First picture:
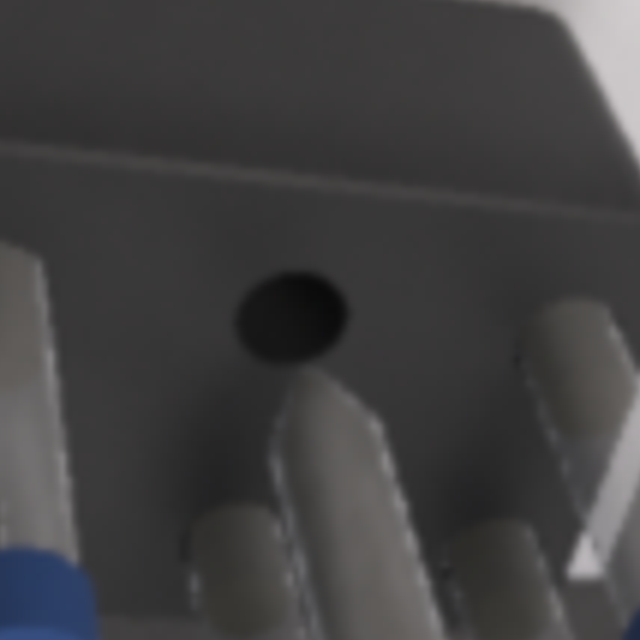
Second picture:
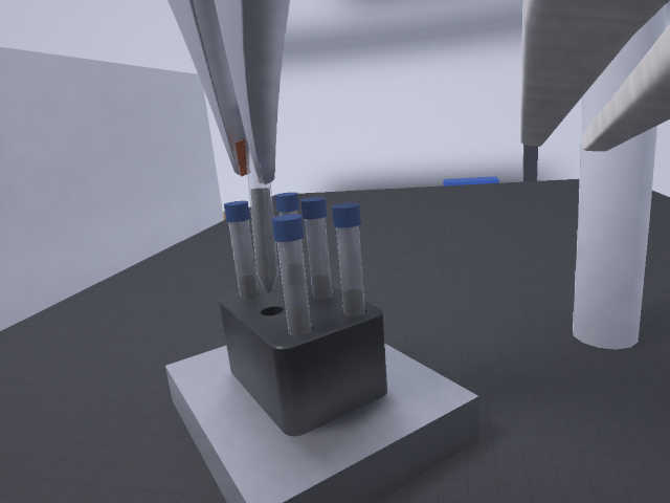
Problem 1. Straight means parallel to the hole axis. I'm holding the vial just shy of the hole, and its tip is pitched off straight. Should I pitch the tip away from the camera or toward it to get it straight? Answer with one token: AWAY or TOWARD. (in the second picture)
AWAY

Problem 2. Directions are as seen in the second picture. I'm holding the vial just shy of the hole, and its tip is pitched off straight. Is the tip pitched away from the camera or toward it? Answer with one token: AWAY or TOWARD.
TOWARD

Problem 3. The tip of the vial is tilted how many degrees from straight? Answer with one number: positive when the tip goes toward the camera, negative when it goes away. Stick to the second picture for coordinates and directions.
+3.2°

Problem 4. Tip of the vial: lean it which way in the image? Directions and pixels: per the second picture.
Right

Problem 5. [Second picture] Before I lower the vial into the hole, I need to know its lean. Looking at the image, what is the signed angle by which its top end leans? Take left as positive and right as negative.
-2.5°
